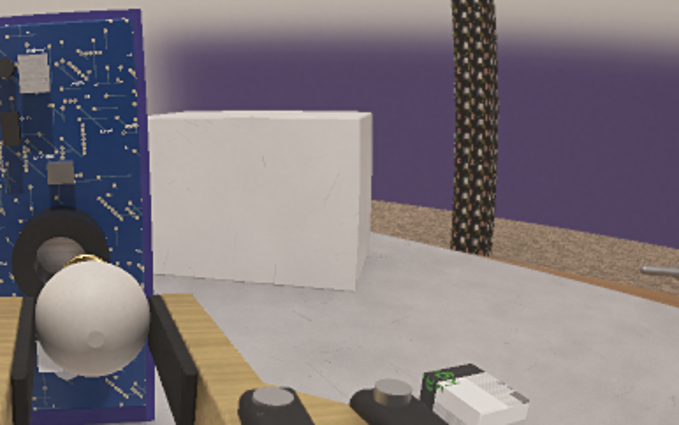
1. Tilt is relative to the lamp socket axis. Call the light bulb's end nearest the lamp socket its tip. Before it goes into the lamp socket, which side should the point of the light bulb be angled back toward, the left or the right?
It should be angled back toward the right.
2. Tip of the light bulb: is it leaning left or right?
Left.
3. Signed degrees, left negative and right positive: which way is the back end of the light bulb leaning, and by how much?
+2°
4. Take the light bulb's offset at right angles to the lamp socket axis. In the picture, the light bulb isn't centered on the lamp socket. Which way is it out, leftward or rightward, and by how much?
Rightward, 6 mm
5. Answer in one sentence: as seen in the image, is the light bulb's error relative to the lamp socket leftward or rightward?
Its error is rightward.
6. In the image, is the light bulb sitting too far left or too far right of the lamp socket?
Right
